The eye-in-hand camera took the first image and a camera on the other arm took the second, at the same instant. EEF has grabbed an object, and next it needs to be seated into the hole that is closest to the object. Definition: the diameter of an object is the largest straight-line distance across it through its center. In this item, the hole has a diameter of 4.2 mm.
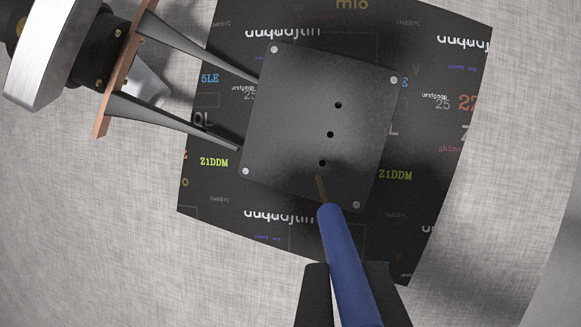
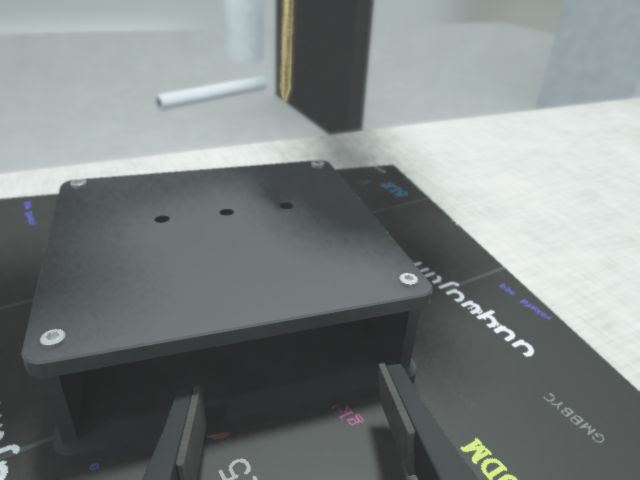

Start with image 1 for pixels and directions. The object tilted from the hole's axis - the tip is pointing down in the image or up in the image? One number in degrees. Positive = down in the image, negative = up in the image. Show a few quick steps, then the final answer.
Tip at [316, 173]
50 mm back along its center line: [333, 227]
If it were straight, that would be at [297, 205]
The difference has a component of 22.0 px down in the image
At about 2.63 px/mm, that's 22.0 / 2.63 = 8.4 mm
Its rear end leans asin(8.4 / 50) = 10° that way, so its tip points up in the image
So: -10
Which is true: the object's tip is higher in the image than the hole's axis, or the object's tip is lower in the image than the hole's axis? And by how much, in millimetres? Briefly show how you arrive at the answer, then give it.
Tip at [316, 173], hole at [322, 163]
Gap along the axis ≈ 30.5 mm
Pushed straight in, it lands at [323, 162]
Its miss has a component of 1.0 px up in the image
Scale that way ≈ 1.66 px/mm
Offset = 1.0 / 1.66 = 0.6 mm
So: higher, 0.6 mm
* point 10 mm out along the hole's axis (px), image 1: [320, 166]
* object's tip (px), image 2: [284, 104]
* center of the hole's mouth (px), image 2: [286, 205]
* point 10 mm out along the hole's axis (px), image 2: [287, 175]
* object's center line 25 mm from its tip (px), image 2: [288, 3]
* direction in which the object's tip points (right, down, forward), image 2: [-0.06, 0.97, 0.24]
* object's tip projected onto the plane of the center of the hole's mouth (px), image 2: [283, 205]
